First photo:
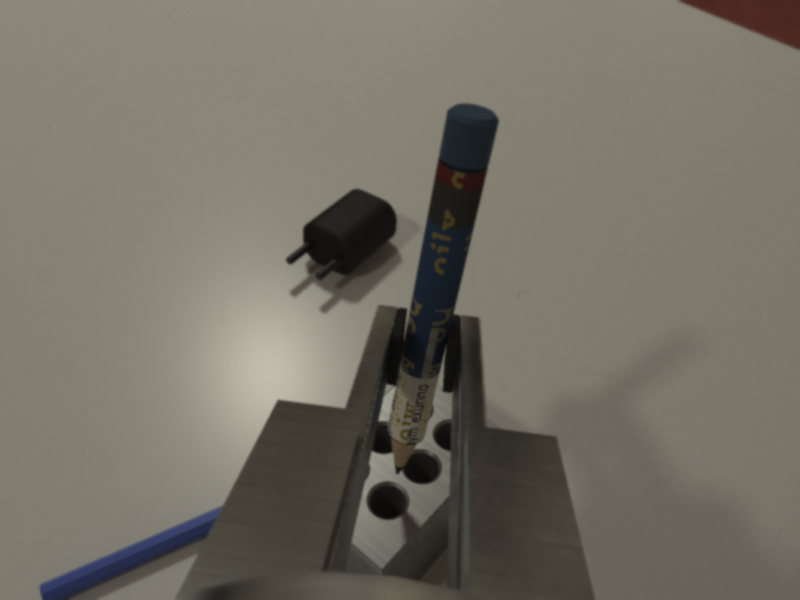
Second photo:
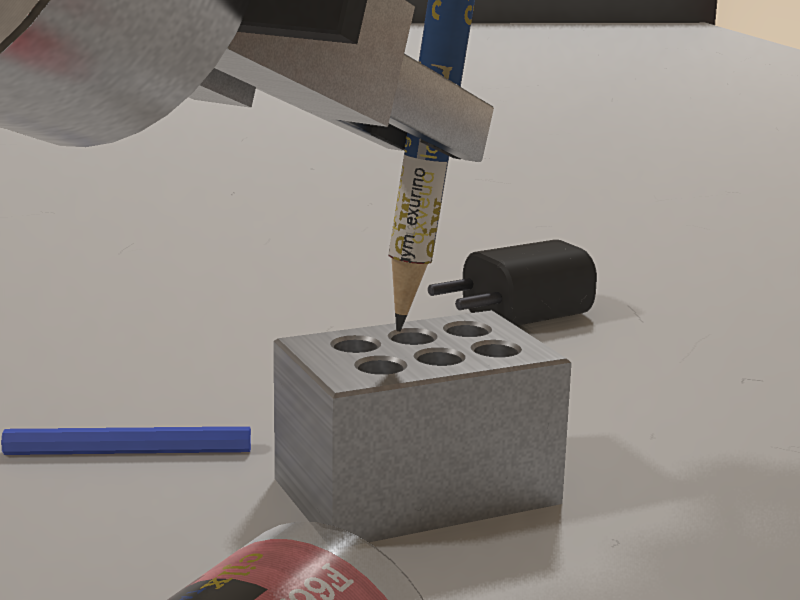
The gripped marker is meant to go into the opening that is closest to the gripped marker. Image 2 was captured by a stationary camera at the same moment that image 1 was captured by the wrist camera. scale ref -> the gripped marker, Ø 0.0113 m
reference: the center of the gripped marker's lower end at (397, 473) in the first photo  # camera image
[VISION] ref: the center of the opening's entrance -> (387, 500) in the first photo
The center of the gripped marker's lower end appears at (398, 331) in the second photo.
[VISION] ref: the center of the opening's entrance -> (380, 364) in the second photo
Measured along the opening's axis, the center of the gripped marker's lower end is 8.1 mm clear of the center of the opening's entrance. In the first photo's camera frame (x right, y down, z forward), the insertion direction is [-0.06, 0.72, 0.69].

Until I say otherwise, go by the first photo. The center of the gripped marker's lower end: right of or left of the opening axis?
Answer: right
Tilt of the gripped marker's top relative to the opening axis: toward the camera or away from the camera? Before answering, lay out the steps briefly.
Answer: Bottom at (397, 473)
50 mm back along its center line: (423, 352)
If it were straight, that would be at (408, 369)
The difference has a component of 20.1 px away from the camera
At about 2.82 px/mm, that's 20.1 / 2.82 = 7.1 mm
Its top leans asin(7.1 / 50) = 8° that way, so its bottom points toward the camera
=> away
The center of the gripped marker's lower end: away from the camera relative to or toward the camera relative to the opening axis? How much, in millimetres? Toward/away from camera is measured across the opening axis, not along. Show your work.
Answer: The first photo: bottom at (397, 473), opening at (387, 500)
The second photo: bottom at (398, 331), opening at (380, 364)
Let g be the gap along the axis, d the offset away from the first photo's camera, and s the offset to the right in the first photo
s ≈ 2.2 mm
In the first photo it looks 8.4 mm out along the axis: 0.5 g + 0.87 d - 0.01 s = 8.4
In the second photo it looks 8.8 mm out along the axis: 0.93 g + 0.31 d - 0.18 s = 8.8
Solving: g = 8.2 mm, d = 4.9 mm
=> 4.9 mm away
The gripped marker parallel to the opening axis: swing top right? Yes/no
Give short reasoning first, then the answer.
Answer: Bottom at (397, 473)
50 mm back along its center line: (423, 352)
If it were straight, that would be at (408, 369)
The difference has a component of 13.6 px right
At about 3.75 px/mm, that's 13.6 / 3.75 = 3.6 mm
Its top leans asin(3.6 / 50) = 4° that way, so its bottom points left
=> no
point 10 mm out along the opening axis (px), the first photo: (389, 483)
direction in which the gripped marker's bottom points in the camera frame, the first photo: [-0.14, 0.80, 0.58]
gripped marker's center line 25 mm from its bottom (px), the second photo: (413, 236)
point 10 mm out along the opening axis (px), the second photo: (381, 328)
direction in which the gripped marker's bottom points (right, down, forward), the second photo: [-0.15, 0.96, 0.22]
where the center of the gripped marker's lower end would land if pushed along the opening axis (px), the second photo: (397, 360)
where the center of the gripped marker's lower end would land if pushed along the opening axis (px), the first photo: (396, 486)
